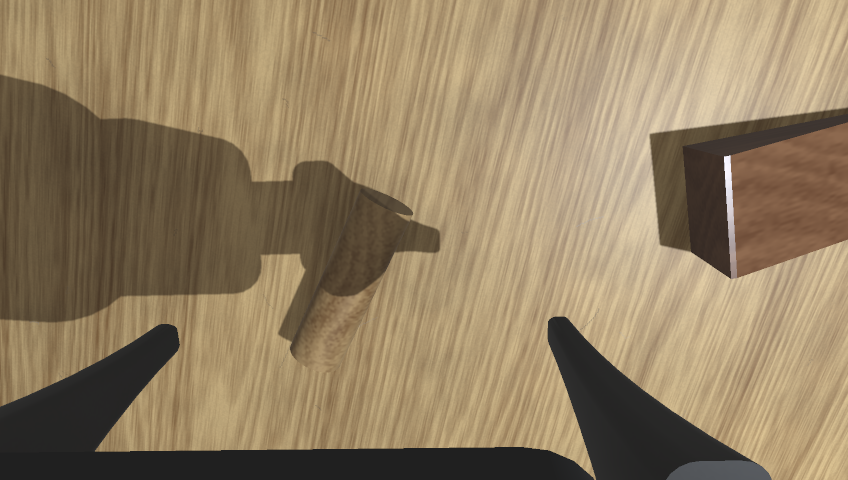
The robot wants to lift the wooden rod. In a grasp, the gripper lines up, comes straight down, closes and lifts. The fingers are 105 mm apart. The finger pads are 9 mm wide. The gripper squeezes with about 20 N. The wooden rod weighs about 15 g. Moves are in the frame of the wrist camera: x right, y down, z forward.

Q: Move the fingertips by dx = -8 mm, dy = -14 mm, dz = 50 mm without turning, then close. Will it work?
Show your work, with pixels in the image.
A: Open fingertips: (217, 276) and (496, 270)
Their height above the table: 17 mm
Way in: clear.
The fingers overlap it by 5 mm from their tips.
They meet a corner or a slope.
That's too steep for friction to hold.
Answer: No.

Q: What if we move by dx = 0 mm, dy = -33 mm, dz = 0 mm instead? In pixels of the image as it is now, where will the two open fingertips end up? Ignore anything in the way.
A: (178, 220) and (547, 211)

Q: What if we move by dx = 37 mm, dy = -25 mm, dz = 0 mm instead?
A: (309, 251) and (681, 242)

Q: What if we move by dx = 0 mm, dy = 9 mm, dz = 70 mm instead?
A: (253, 328) and (509, 323)

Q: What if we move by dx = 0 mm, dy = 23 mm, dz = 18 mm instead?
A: (203, 397) and (534, 392)

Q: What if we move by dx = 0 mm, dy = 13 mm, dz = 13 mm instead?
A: (196, 372) and (538, 366)

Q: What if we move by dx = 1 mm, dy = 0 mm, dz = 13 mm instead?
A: (200, 329) and (541, 323)

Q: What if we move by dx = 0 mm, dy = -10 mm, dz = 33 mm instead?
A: (221, 290) and (527, 284)

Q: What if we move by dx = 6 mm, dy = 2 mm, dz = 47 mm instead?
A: (250, 319) and (536, 313)
